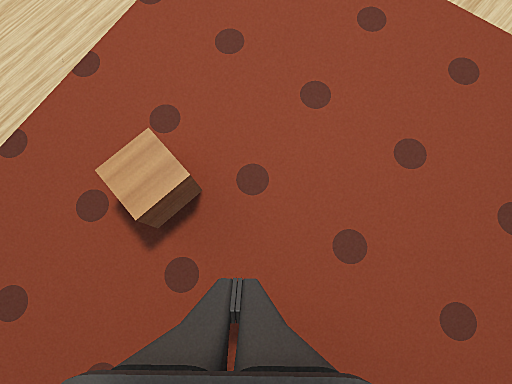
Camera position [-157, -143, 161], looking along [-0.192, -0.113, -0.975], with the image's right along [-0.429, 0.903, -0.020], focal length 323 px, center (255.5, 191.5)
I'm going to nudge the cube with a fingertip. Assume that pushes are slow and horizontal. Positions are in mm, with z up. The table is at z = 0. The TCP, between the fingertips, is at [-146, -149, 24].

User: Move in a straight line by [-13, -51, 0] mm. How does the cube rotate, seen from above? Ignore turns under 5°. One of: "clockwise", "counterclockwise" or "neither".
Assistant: clockwise

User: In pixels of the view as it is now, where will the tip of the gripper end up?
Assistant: [146, 203]

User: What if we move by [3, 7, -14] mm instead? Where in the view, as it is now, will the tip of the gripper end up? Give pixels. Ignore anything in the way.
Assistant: [251, 296]
